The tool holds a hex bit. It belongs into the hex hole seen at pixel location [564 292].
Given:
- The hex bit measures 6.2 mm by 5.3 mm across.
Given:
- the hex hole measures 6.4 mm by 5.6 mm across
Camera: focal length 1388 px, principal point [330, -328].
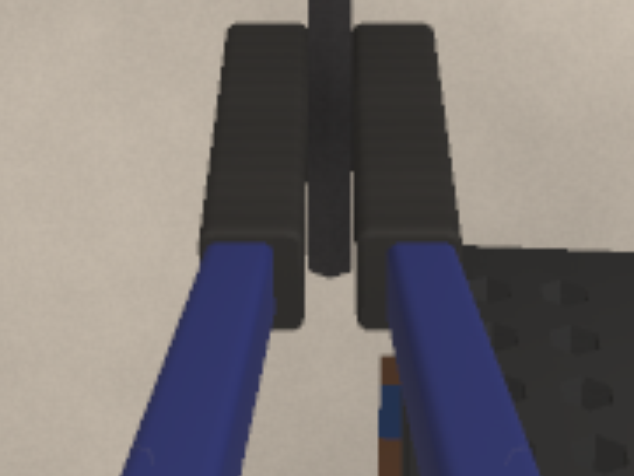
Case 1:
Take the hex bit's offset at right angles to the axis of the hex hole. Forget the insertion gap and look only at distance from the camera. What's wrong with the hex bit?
Too close to the camera.

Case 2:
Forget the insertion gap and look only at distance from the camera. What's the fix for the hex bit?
Move it away from the camera.

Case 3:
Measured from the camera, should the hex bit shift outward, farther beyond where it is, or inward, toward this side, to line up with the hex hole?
Outward

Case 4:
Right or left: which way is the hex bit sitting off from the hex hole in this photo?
left

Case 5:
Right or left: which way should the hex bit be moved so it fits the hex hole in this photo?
right

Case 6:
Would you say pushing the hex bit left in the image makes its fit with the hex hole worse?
Yes

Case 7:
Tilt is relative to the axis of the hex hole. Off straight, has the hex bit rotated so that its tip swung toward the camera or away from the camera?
Away from the camera

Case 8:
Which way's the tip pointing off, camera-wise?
Away from the camera.

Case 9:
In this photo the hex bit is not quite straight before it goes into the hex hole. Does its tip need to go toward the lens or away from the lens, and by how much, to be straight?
Toward the lens, 4°
